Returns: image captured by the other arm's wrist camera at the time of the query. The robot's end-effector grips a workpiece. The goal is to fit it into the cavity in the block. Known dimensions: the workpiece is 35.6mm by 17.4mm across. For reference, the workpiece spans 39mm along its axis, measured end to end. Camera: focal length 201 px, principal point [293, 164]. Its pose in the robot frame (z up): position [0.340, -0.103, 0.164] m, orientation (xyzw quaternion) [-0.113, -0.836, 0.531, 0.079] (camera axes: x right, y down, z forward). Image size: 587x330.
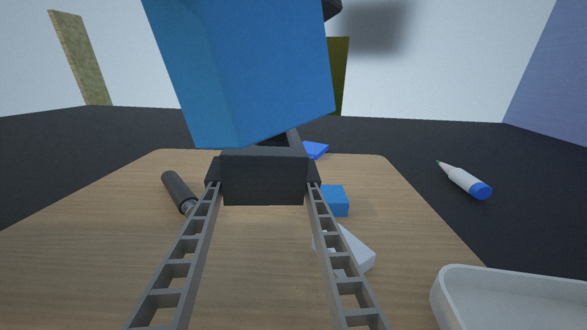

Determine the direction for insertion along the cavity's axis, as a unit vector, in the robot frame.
[0.06, -0.03, -1.00]

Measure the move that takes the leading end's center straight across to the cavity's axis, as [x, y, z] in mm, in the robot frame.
[-13.5, -70.3, 1.6]

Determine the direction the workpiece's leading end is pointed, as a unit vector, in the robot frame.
[-0.18, 0.16, -0.97]

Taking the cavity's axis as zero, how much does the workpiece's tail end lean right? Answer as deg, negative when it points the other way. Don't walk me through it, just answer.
-16

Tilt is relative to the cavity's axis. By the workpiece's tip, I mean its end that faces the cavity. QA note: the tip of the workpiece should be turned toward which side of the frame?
Left

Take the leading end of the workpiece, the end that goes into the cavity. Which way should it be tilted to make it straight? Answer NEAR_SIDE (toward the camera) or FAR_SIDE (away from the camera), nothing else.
FAR_SIDE

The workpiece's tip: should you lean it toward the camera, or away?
away

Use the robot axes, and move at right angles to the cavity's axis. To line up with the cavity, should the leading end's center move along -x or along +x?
-x

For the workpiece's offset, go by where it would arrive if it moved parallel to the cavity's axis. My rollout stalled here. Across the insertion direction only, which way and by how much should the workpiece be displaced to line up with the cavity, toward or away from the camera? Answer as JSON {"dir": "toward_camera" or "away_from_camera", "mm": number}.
{"dir": "away_from_camera", "mm": 71.6}

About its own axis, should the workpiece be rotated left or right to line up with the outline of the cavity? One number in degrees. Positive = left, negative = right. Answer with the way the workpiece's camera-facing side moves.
-44

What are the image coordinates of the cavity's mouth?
[273, 134]

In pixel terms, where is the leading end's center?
[275, 127]

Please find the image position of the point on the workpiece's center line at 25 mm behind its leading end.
[249, 14]

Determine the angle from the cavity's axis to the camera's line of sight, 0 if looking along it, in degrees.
72°

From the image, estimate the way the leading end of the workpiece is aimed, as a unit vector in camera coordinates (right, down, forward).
[0.20, 0.93, 0.32]

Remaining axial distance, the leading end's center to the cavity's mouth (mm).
25.0 mm

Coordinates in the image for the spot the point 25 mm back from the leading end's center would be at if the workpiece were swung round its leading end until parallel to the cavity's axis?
[280, 7]

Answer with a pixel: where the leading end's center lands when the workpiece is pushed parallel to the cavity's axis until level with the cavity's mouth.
[272, 205]
